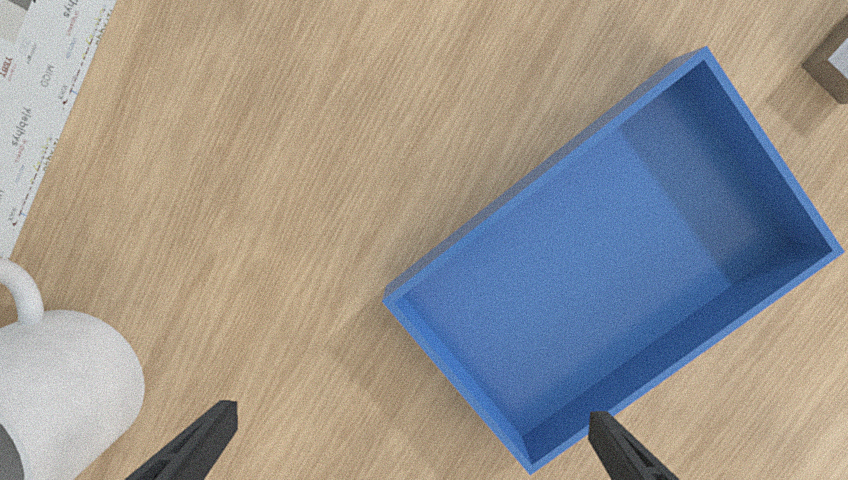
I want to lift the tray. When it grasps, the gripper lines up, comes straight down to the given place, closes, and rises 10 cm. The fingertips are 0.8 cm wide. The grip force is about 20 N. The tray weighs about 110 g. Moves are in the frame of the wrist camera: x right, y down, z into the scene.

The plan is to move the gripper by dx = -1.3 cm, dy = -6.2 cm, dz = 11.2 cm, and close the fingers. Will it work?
No.
